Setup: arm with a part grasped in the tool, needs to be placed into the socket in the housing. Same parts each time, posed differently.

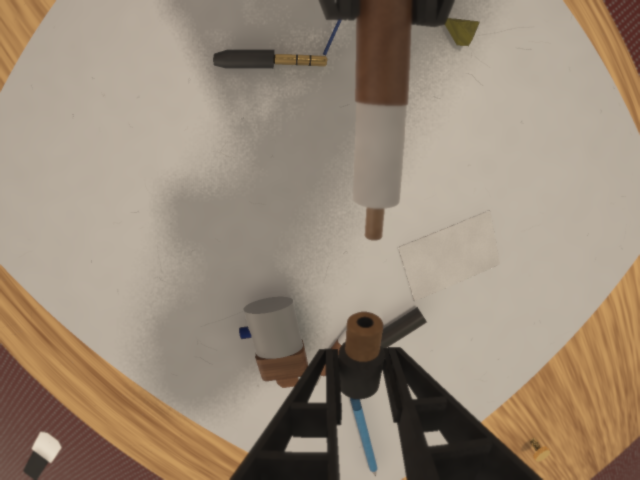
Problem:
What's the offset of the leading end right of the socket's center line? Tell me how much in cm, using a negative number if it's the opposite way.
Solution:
0.01
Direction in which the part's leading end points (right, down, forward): [0.00, 0.87, 0.48]

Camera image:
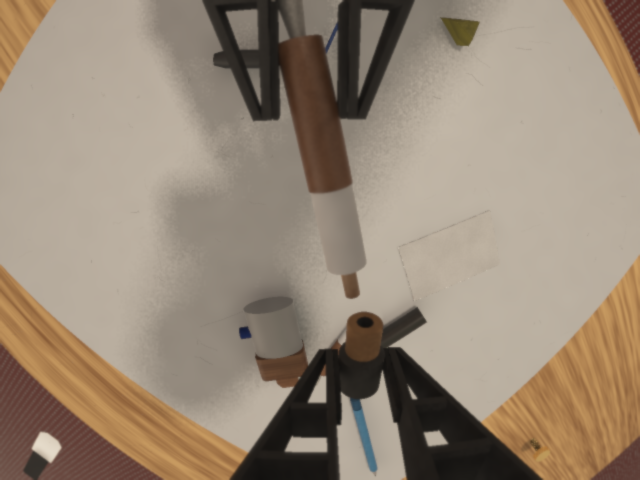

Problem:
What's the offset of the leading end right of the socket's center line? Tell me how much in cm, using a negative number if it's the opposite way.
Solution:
-0.34

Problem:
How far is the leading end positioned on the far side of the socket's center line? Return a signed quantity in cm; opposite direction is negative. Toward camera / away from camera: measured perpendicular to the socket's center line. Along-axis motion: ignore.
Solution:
0.31
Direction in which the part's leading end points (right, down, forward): [0.21, 0.90, 0.38]

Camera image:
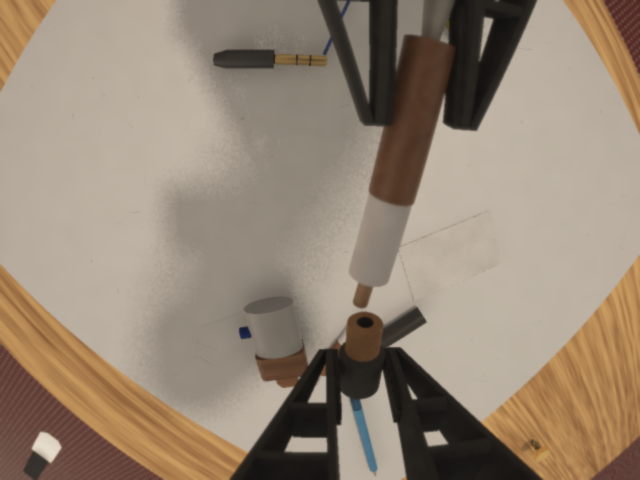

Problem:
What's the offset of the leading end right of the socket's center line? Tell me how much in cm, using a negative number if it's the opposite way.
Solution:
-0.16

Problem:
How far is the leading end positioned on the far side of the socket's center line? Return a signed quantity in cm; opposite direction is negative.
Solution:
0.01
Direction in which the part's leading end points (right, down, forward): [-0.18, 0.87, 0.47]

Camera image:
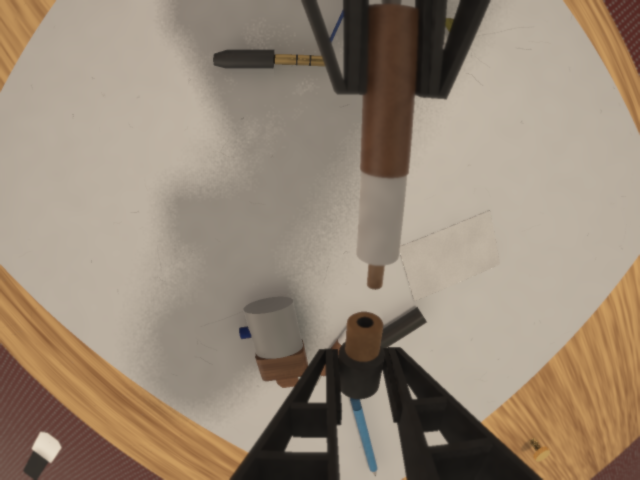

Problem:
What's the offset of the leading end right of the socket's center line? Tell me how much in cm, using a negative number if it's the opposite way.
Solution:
0.12

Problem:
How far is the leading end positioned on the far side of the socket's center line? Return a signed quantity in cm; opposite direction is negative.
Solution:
0.14
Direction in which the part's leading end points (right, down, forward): [0.00, 0.88, 0.48]

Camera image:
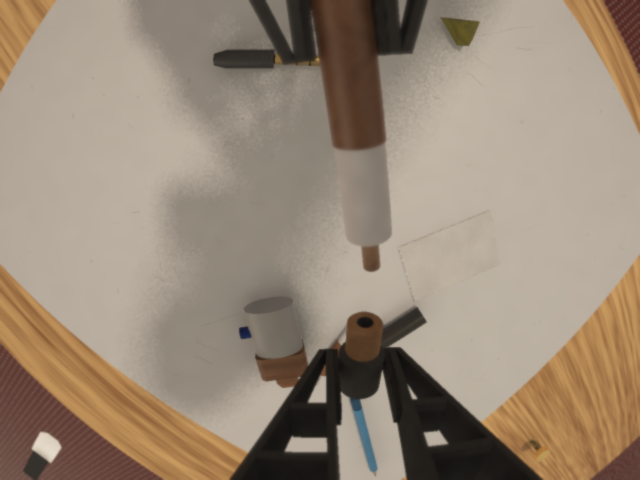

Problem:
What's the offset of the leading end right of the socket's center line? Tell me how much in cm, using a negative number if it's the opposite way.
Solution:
0.03

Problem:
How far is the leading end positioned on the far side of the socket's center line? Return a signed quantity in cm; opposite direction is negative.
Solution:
-0.17
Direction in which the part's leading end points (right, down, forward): [0.15, 0.84, 0.53]

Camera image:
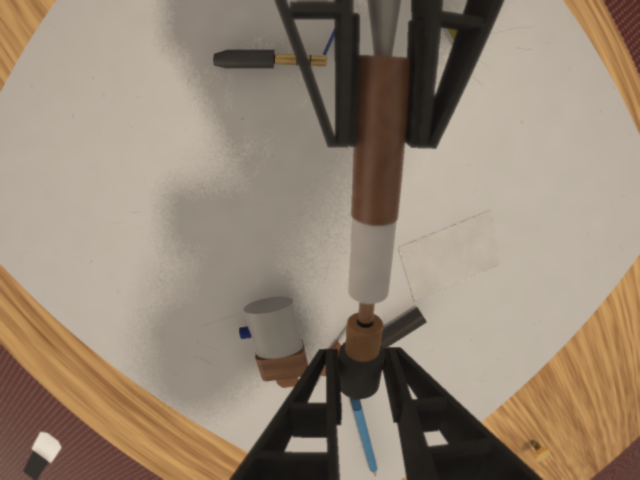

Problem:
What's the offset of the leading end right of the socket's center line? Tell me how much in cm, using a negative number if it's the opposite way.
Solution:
0.00

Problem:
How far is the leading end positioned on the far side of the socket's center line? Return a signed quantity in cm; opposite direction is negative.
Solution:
0.00
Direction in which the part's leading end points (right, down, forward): [0.00, 0.88, 0.48]

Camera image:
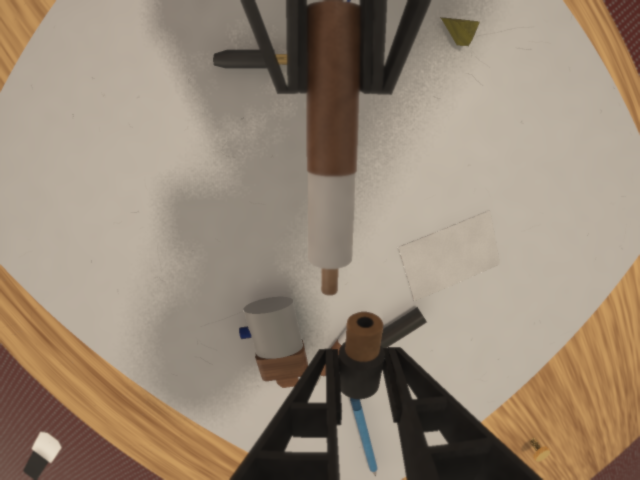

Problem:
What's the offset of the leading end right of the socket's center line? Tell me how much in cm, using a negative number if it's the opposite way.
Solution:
-0.83

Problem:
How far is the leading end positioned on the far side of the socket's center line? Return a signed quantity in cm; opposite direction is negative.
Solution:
-0.18
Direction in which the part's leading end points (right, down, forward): [-0.01, 0.90, 0.43]
